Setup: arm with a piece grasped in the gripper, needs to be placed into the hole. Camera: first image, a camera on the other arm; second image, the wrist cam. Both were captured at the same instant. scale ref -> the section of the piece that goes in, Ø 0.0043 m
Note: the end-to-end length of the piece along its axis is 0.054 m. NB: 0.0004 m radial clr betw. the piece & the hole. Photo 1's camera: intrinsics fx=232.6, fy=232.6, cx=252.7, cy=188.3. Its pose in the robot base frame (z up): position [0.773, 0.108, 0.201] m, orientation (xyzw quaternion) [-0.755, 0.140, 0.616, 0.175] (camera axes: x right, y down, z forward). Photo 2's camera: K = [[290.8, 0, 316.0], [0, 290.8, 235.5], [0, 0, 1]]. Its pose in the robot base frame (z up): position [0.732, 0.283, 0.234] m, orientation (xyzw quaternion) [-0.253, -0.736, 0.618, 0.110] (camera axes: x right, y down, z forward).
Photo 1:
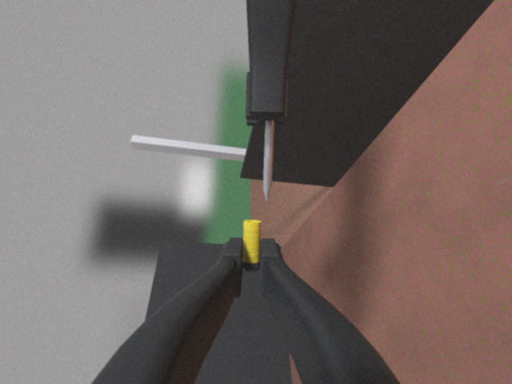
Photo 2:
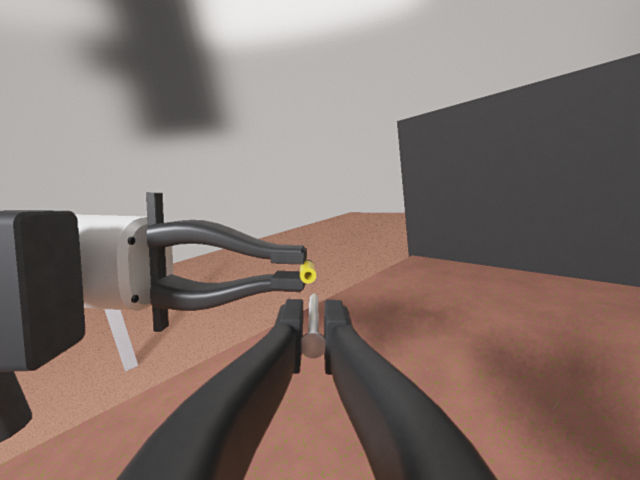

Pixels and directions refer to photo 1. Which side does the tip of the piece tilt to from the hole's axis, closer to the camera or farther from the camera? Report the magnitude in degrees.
3.6° farther
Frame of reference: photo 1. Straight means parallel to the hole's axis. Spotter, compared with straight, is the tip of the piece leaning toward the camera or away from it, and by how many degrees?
Away from the camera, 3.6°
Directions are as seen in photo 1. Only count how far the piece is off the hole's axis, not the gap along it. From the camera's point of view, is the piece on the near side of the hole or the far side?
The far side.
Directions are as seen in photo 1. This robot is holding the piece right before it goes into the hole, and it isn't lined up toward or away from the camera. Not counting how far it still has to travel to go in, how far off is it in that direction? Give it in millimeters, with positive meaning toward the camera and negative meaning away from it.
-3.2 mm
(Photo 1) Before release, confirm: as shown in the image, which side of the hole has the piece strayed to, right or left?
Right
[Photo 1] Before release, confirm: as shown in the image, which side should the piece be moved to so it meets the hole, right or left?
Left
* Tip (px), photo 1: [266, 201]
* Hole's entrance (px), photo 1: [252, 221]
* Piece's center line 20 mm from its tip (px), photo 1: [268, 161]
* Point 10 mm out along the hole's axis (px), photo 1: [253, 201]
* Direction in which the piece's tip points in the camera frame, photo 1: [-0.03, 1.00, 0.08]
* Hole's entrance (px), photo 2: [308, 275]
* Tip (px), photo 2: [314, 293]
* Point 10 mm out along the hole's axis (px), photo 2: [308, 280]
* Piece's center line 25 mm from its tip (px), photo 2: [313, 312]
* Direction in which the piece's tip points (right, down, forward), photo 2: [0.00, -0.14, 0.99]
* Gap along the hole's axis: 10.1 mm
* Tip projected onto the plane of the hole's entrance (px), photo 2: [313, 288]
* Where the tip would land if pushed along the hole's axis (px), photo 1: [266, 220]
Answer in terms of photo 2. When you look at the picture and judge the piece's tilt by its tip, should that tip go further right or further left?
The tip should go further left.
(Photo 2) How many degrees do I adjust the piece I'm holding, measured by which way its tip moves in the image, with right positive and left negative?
-3.6°
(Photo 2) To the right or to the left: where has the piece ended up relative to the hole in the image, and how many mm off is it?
To the right, 1.8 mm
